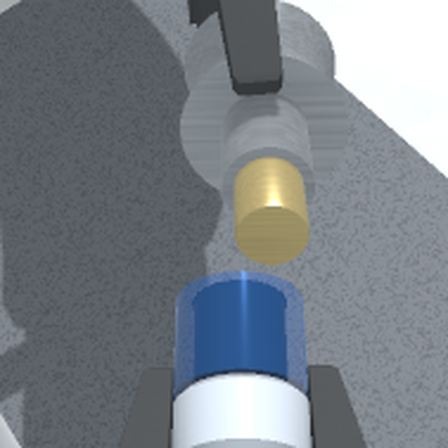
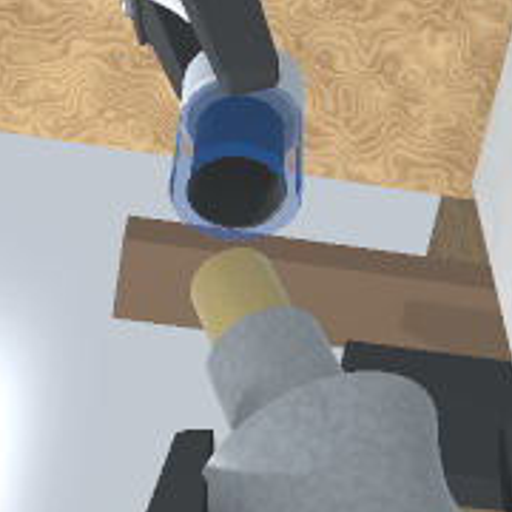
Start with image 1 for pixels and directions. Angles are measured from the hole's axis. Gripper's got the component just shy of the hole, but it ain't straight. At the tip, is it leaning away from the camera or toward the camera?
Toward

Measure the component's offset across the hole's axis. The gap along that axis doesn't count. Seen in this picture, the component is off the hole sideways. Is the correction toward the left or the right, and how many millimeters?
Toward the left, 5 mm

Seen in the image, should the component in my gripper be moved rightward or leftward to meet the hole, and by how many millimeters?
Leftward, 5 mm
